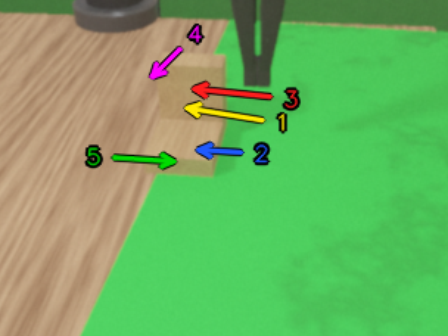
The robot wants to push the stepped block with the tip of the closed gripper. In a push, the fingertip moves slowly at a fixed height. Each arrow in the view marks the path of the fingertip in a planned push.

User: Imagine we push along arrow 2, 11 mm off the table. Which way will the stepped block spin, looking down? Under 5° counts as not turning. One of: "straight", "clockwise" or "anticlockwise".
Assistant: clockwise
